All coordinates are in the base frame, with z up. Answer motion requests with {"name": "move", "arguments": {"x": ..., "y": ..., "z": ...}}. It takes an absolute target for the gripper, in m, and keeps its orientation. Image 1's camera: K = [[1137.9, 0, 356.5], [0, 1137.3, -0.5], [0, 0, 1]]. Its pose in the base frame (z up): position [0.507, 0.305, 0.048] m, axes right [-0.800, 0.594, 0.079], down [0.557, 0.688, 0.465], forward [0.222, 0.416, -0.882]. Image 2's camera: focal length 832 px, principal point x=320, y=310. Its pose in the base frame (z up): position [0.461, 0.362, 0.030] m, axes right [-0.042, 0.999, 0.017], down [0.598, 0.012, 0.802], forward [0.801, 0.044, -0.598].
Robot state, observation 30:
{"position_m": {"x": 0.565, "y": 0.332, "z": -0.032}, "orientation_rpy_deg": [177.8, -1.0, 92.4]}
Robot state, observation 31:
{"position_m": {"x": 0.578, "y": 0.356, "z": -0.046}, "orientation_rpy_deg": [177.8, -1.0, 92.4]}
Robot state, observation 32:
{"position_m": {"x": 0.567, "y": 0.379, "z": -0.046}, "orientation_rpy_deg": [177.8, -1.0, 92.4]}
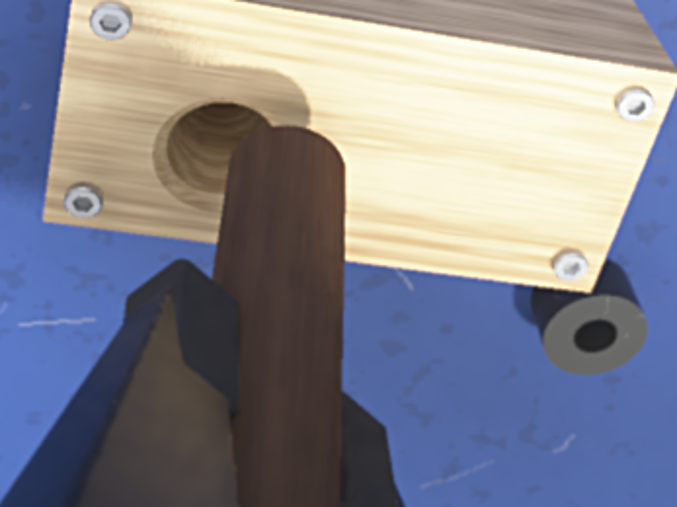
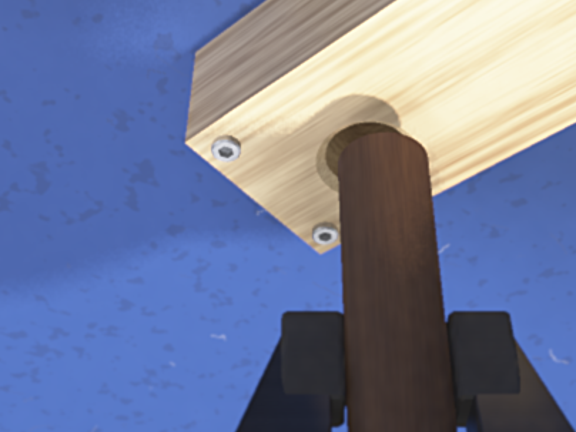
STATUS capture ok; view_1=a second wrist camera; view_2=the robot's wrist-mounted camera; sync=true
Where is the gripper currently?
{"x": 0.567, "y": 0.379, "z": -0.046}
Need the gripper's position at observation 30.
{"x": 0.565, "y": 0.332, "z": -0.032}
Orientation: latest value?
[177.8, -1.0, 92.4]
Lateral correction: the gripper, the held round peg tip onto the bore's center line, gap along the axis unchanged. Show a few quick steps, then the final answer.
Now at {"x": 0.567, "y": 0.379, "z": -0.046}
Move by {"x": 0.011, "y": -0.001, "z": 0.000}
x: 0.567 + 0.011 = 0.578
y: 0.379 - 0.001 = 0.378
z: -0.046 + 0.000 = -0.046
Answer: {"name": "move", "arguments": {"x": 0.578, "y": 0.378, "z": -0.046}}
